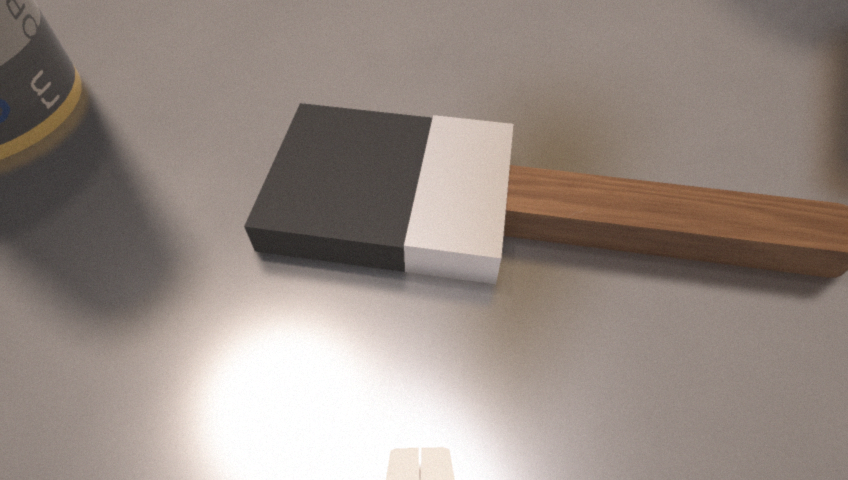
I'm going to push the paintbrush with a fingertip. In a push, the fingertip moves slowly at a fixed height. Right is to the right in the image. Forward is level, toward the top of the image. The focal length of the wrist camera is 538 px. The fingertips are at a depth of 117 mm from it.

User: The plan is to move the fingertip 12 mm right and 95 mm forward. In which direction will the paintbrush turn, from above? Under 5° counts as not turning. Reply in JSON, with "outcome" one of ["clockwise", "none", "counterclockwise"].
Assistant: {"outcome": "clockwise"}

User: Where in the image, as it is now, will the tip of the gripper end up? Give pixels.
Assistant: (458, 145)

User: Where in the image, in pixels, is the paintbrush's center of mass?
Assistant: (490, 197)

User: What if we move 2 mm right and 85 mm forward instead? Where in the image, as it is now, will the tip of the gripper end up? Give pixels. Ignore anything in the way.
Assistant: (426, 169)

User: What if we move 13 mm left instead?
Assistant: (359, 453)

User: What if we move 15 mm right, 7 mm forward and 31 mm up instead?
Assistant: (502, 363)
